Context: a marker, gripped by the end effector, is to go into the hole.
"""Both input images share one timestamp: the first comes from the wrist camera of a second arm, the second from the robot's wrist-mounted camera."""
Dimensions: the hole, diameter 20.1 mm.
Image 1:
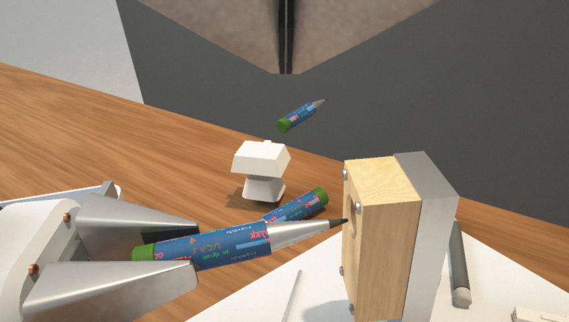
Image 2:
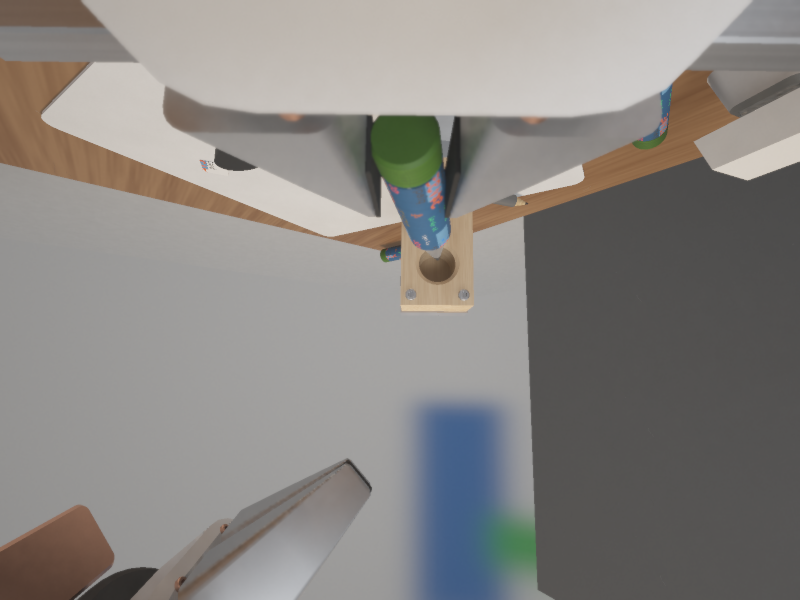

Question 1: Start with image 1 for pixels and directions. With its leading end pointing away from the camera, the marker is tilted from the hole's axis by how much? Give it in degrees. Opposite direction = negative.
+5.9
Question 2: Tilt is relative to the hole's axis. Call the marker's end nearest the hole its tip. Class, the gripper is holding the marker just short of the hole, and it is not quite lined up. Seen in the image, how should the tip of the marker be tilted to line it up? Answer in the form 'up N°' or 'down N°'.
down 6.4°
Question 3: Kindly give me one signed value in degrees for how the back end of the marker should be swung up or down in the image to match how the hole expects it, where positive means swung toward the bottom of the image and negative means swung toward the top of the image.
-6.4°
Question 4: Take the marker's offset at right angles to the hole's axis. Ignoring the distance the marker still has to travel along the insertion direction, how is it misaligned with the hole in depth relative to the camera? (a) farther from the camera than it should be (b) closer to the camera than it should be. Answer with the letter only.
a
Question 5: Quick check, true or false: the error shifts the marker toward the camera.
False
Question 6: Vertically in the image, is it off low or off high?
Low
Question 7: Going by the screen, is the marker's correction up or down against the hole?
The correction is up on the screen.
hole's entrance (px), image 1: [351, 216]
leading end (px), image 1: [347, 220]
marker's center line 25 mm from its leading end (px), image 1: [302, 229]
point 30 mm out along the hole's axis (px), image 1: [294, 222]
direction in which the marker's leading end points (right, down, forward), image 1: [0.97, -0.18, 0.16]
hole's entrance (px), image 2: [437, 263]
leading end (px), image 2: [437, 259]
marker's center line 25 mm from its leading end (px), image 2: [433, 244]
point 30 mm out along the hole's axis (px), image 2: [442, 246]
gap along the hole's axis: 1.8 mm
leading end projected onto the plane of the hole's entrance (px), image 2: [437, 259]
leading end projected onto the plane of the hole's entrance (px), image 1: [351, 219]
